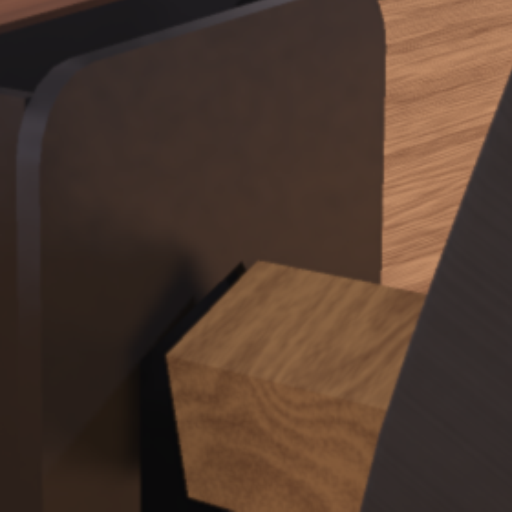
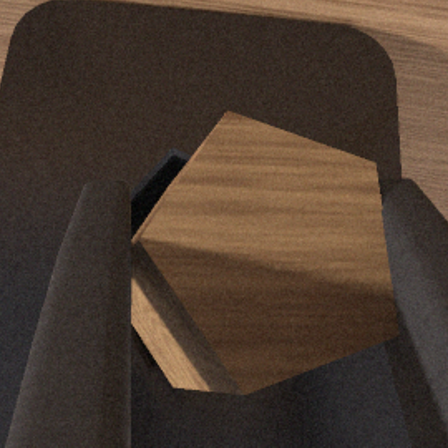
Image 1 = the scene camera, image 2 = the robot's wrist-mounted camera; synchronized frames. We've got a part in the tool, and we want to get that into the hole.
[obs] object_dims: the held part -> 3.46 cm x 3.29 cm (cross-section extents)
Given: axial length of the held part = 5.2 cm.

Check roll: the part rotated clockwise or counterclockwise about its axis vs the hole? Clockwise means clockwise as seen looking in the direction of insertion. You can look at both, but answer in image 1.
counterclockwise

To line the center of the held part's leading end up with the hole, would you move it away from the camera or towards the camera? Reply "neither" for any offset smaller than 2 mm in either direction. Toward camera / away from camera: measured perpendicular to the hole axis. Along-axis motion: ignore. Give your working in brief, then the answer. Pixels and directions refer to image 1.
Image 1: leading end at [248, 387], hole at [213, 414]
Image 2: leading end at [200, 281], hole at [196, 256]
Let g be the gap along the axis, d the offset away from image 1's camera, and s the offset downward in image 1
s ≈ -4.9 mm
In image 1 it looks 3.8 mm out along the axis: 0.86 g + 0.51 d = 3.8
In image 2 it looks 1.5 mm across the axis (right is positive): -0.95 d + 0.31 s = 1.5
Solving: g = 6.3 mm, d = -3.2 mm
Final answer: away

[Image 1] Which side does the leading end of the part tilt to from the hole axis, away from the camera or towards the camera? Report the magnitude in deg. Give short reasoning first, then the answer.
Leading end at [248, 387]
20 mm back along its center line: [361, 416]
If it were straight, that would be at [375, 420]
The difference has a component of 12.2 px towards the camera
At about 3.56 px/mm, that's 12.2 / 3.56 = 3.4 mm
Its back end leans asin(3.4 / 20) = 10° that way, so its leading end points away from the camera
Final answer: 10 degrees away
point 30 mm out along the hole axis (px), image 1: [401, 465]
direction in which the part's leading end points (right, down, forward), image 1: [-0.58, -0.08, 0.81]
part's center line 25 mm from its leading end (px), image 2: [231, 266]
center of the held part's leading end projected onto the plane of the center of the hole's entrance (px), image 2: [199, 288]
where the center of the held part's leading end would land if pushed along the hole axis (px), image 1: [210, 377]

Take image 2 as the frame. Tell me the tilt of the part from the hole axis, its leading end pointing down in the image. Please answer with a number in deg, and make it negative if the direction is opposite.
-5

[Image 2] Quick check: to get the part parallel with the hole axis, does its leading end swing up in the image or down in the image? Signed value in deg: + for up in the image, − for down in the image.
-5
